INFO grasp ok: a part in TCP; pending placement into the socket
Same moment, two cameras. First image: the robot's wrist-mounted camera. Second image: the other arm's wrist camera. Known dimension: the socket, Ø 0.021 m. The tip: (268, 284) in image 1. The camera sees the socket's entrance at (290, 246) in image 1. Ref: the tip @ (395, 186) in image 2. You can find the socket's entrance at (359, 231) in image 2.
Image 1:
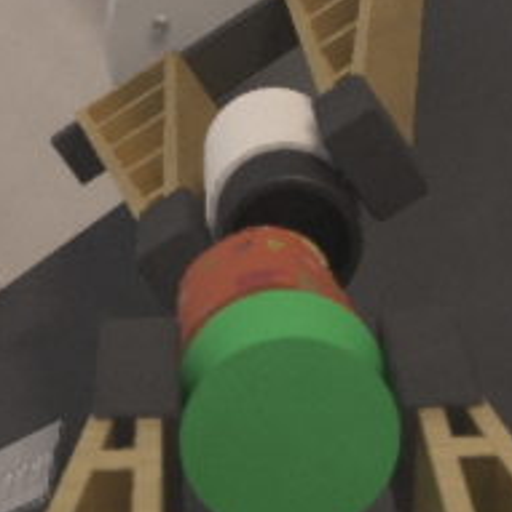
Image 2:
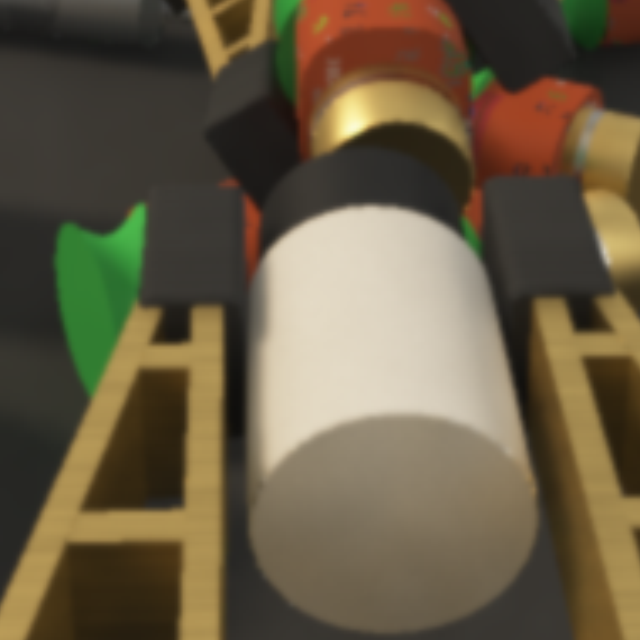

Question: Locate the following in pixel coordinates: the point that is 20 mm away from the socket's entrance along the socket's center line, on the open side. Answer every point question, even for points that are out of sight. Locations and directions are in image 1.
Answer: (301, 302)
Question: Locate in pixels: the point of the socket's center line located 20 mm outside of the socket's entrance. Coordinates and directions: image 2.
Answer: (348, 134)
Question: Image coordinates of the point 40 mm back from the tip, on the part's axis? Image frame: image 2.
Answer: (369, 21)
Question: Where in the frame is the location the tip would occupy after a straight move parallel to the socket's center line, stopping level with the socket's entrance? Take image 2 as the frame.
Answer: (402, 229)
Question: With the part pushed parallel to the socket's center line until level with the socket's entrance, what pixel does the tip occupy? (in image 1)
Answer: (264, 261)
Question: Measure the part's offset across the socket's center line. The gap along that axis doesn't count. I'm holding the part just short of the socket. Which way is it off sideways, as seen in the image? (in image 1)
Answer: Left.
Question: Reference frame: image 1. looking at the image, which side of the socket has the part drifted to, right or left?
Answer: left
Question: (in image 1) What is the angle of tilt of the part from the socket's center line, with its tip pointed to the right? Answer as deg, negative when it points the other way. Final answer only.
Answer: 0
